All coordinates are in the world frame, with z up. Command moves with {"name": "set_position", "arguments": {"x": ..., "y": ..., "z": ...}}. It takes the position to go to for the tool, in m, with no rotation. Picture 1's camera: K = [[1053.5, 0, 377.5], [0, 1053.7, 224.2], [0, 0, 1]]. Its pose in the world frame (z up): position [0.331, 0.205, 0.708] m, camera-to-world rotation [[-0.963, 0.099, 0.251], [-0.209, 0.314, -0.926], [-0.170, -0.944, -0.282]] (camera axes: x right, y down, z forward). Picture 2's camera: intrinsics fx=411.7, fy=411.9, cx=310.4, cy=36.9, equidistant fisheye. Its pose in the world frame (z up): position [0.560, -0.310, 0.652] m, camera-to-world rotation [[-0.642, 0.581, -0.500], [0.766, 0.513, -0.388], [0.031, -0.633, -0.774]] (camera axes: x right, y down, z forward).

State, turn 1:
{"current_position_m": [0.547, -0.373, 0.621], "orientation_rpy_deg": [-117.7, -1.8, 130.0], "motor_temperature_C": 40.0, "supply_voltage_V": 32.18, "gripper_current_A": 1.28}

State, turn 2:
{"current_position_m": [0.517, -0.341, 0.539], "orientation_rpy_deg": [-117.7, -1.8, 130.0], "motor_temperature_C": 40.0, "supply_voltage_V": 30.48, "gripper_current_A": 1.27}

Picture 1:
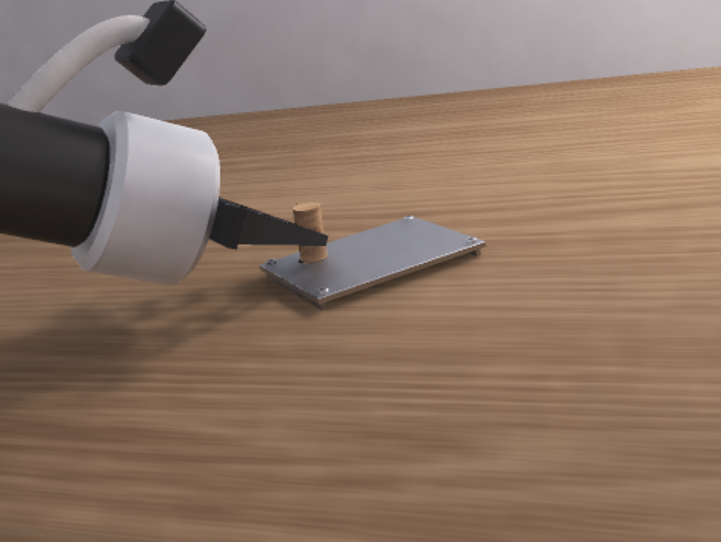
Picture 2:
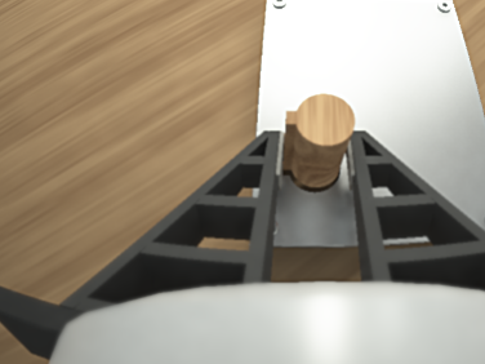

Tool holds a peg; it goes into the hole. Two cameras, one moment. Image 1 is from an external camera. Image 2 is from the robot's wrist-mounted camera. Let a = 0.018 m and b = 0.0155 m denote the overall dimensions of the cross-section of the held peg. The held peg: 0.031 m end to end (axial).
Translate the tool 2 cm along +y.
{"name": "set_position", "arguments": {"x": 0.517, "y": -0.321, "z": 0.539}}
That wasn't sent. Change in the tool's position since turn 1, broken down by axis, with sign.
[-0.030, 0.032, -0.082]
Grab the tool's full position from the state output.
[0.517, -0.341, 0.539]
